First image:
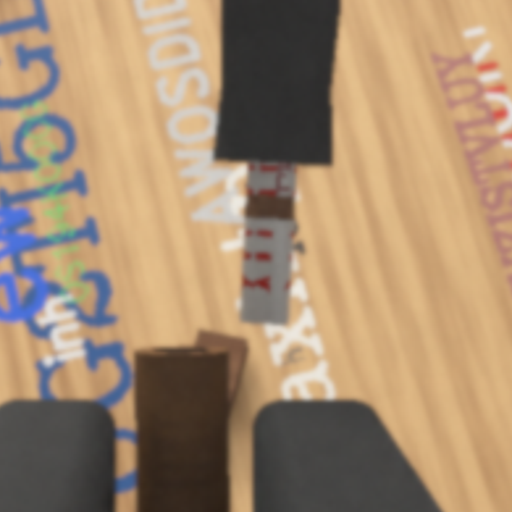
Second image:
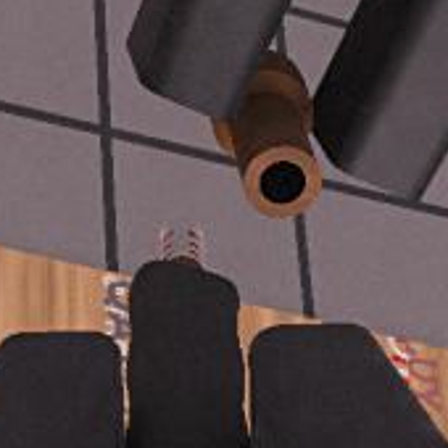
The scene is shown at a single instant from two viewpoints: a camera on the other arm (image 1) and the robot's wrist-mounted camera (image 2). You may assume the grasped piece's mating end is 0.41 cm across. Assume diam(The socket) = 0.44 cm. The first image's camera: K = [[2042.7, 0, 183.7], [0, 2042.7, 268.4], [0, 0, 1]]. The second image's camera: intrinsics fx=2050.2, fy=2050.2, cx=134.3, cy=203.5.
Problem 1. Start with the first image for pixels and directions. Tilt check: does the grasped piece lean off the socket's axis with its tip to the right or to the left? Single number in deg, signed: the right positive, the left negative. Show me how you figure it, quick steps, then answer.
Tip at (264, 323)
20 mm back along its center line: (276, 76)
If it were straight, that would be at (261, 75)
The difference has a component of 15.1 px to the right
At about 12.4 px/mm, that's 15.1 / 12.4 = 1.2 mm
Its back end leans asin(1.2 / 20) = 3° that way, so its tip points to the left
Answer: -3
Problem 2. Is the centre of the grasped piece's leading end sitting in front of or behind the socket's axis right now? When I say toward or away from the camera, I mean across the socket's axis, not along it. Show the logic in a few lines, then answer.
The first image: tip at (264, 323), socket at (181, 350)
The second image: tip at (181, 236), socket at (282, 182)
Let g be the gap along the axis, d the offset away from the first image's camera, and s the offset to the right in the first image
s ≈ 6.6 mm
In the first image it looks 2.1 mm out along the axis: 1.0 g + 0.09 d = 2.1
In the second image it looks -10.5 mm across the axis (right is positive): -0.68 d - 0.73 s = -10.5
Solving: g = 1.3 mm, d = 8.4 mm
Answer: Behind
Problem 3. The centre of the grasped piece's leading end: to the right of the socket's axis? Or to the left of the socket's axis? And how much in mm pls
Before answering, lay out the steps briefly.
Tip at (264, 323), socket at (181, 350)
Gap along the axis ≈ 1.4 mm
Pushed straight in, it lands at (264, 340)
Its miss has a component of 82.9 px to the right
Scale that way ≈ 12.65 px/mm
Offset = 82.9 / 12.65 = 6.6 mm
Answer: Right, 6.6 mm
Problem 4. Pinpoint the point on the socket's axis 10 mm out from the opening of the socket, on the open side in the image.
(179, 220)
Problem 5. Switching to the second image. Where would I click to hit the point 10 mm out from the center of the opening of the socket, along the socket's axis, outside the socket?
(296, 228)
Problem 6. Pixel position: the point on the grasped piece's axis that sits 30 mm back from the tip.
(186, 396)
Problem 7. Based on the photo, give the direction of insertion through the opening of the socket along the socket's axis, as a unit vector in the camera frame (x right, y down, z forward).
[-0.06, -0.42, 0.91]
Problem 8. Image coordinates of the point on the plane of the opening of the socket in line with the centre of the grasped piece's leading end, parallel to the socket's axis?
(180, 230)
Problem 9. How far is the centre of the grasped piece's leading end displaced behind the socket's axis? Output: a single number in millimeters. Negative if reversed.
2.3
